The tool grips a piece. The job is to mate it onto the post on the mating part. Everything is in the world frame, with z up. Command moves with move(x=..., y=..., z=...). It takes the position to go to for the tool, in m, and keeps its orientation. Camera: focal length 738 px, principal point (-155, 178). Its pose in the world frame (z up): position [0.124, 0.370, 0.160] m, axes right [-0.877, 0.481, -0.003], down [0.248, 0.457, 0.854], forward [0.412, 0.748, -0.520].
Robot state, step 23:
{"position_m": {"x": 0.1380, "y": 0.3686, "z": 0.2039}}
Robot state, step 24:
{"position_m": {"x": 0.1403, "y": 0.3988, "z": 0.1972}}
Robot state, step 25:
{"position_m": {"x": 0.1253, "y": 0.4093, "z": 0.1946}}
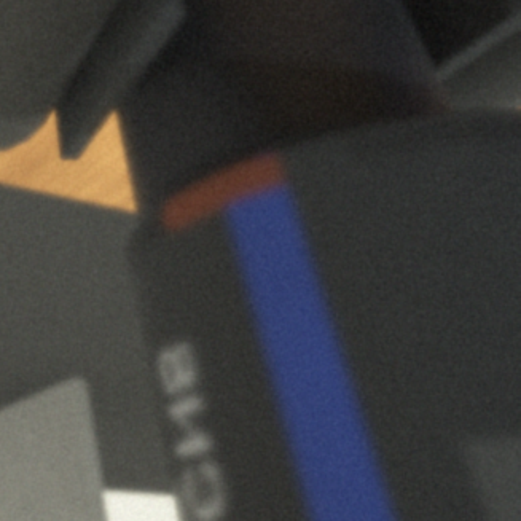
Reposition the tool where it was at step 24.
move(x=0.1403, y=0.3988, z=0.1972)
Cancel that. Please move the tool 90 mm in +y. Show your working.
Now at {"x": 0.1253, "y": 0.4093, "z": 0.1946}
Move by {"x": 0.0000, "y": 0.0900, "z": 0.0000}
x: 0.1253 + 0.0000 = 0.1253
y: 0.4093 + 0.0900 = 0.4993
z: 0.1946 + 0.0000 = 0.1946
=> move(x=0.1253, y=0.4993, z=0.1946)
